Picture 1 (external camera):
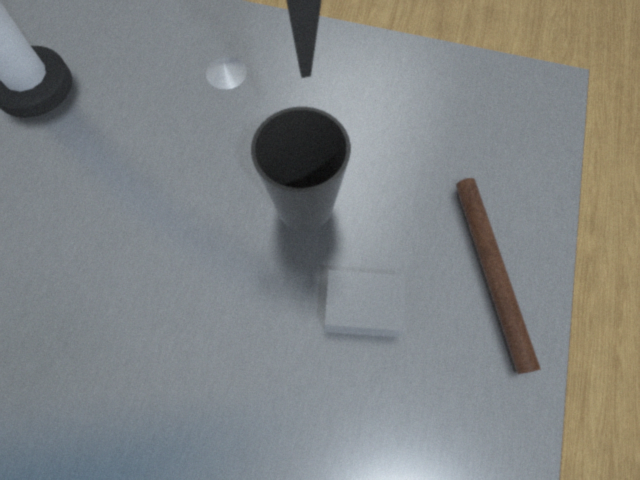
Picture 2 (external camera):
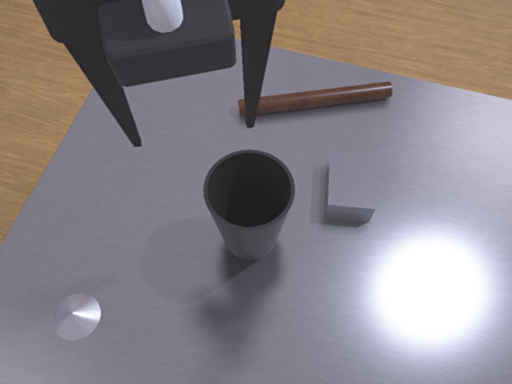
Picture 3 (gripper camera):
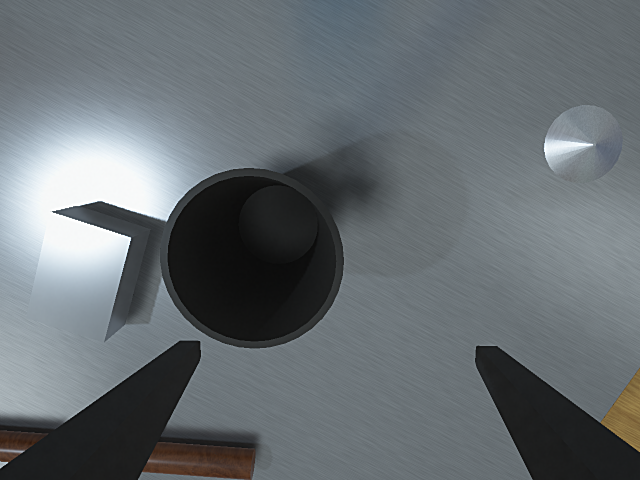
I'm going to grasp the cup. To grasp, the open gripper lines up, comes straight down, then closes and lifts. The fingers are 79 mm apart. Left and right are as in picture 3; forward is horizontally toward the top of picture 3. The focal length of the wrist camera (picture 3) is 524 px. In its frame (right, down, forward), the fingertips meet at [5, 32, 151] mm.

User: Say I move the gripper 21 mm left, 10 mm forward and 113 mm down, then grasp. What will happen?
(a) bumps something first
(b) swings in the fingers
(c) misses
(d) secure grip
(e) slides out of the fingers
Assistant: d

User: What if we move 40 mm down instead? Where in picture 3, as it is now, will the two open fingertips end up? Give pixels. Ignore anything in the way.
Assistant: [229, 306] and [446, 309]

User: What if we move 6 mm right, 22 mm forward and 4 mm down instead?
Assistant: [222, 272] and [498, 275]

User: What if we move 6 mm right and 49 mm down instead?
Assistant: [249, 299] and [458, 302]

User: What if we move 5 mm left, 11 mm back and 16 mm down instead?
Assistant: [201, 360] and [446, 365]
